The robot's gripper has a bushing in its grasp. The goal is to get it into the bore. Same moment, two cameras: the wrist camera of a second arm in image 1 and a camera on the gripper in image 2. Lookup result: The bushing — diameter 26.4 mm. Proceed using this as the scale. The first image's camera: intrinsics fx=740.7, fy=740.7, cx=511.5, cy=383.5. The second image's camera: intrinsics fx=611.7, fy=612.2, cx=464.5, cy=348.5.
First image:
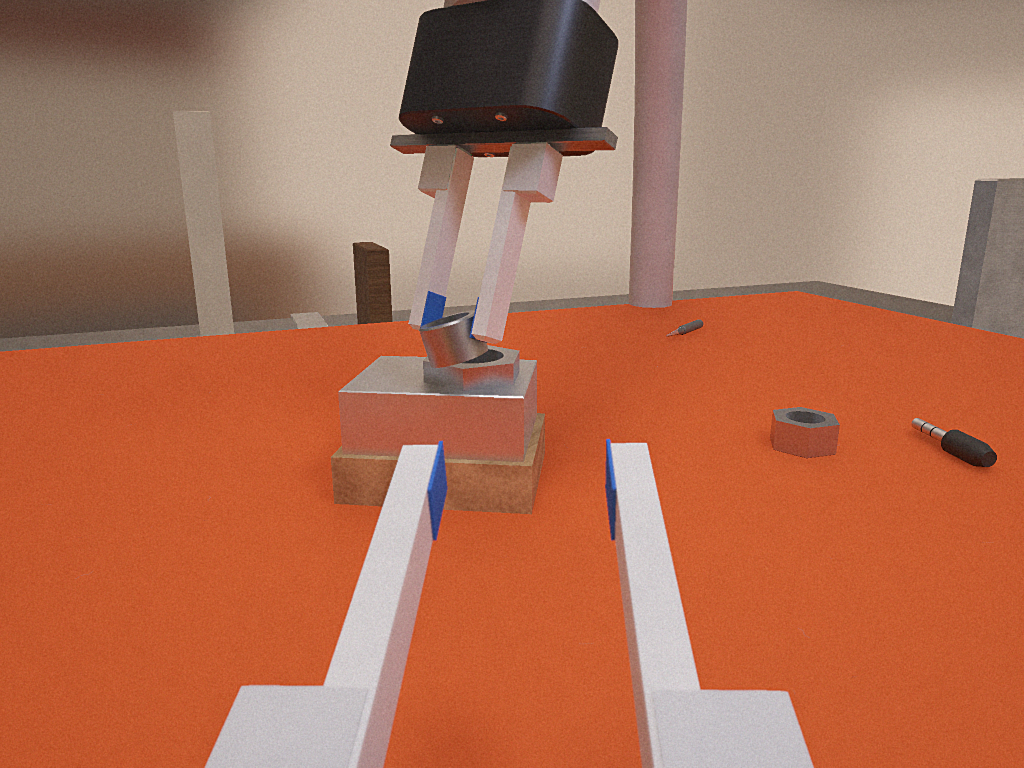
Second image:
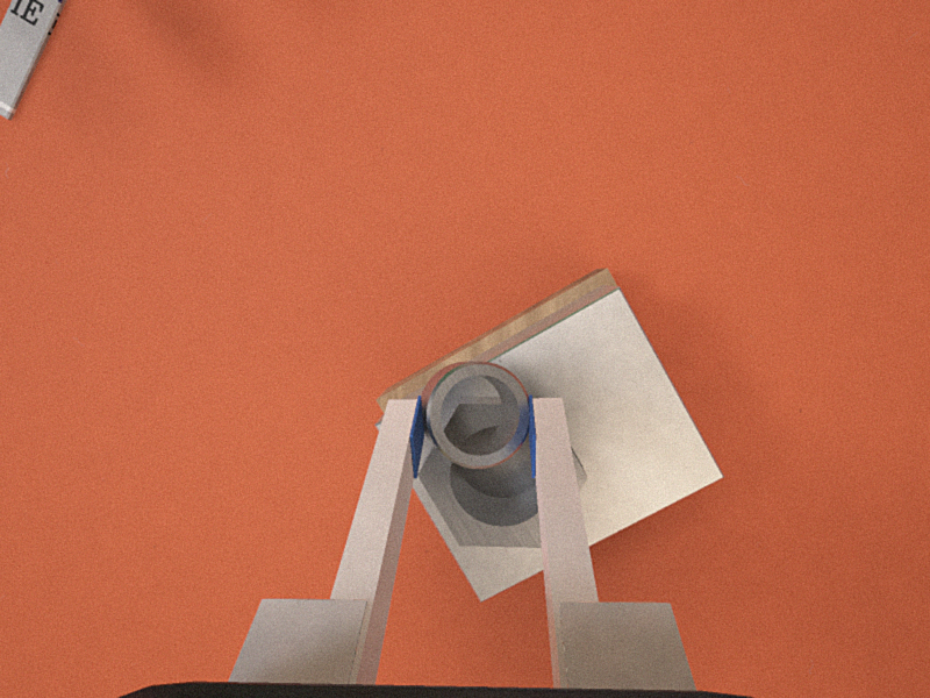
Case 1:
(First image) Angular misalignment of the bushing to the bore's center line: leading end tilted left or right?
Right

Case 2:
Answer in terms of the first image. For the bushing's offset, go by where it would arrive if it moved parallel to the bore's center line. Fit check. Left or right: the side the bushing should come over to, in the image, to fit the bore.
Right

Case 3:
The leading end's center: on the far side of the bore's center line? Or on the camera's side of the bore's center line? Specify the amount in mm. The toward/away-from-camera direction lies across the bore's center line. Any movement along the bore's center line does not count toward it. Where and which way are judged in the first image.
Camera's side, 21.5 mm

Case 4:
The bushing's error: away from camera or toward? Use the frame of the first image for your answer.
Toward the camera.

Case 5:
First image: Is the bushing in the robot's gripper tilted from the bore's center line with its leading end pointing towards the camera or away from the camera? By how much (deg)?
Towards, 3°
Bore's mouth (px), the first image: (472, 355)
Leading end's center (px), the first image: (459, 357)
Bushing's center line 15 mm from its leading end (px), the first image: (449, 324)
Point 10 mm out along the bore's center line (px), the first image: (472, 334)
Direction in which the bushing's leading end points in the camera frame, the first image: [0.28, 0.93, 0.24]
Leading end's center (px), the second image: (466, 409)
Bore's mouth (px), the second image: (501, 476)
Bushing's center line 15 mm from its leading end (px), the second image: (478, 414)
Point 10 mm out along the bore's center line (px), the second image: (501, 488)
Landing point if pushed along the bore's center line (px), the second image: (467, 406)
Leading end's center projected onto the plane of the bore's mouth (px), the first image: (459, 367)

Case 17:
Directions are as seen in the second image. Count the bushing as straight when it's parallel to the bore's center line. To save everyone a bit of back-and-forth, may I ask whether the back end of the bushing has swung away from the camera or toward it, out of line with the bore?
Toward
